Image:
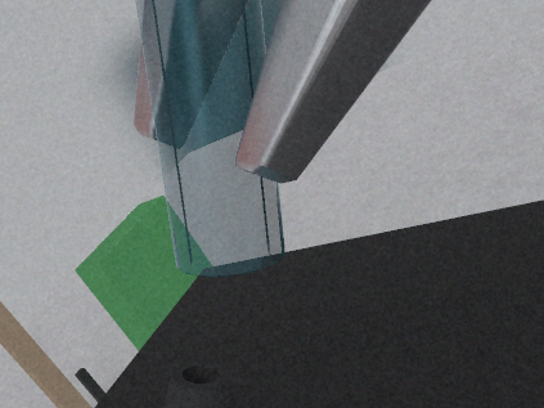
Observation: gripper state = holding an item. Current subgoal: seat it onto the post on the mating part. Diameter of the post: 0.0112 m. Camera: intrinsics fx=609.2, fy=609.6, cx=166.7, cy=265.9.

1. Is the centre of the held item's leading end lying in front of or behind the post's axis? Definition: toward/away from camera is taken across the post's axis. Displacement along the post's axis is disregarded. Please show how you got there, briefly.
Leading end at (230, 258), post at (200, 374)
Gap along the axis ≈ 16.4 mm
Pushed straight on, it lands at (226, 361)
Its miss has a component of 14.6 px away from the viewer
Scale that way ≈ 3.01 px/mm
Offset = 14.6 / 3.01 = 4.9 mm
Answer: Behind
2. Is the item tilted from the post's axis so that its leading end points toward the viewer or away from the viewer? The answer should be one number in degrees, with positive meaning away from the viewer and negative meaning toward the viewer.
1
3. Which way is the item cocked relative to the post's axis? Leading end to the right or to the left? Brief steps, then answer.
Leading end at (230, 258)
30 mm back along its center line: (203, 42)
If it were straight, that would be at (237, 39)
The difference has a component of 34.4 px to the left
At about 7.64 px/mm, that's 34.4 / 7.64 = 4.5 mm
Its rear end leans asin(4.5 / 30) = 9° that way, so its leading end points to the right
Answer: Right
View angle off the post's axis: 63 deg
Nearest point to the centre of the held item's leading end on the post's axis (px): (202, 267)
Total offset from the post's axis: 6.2 mm
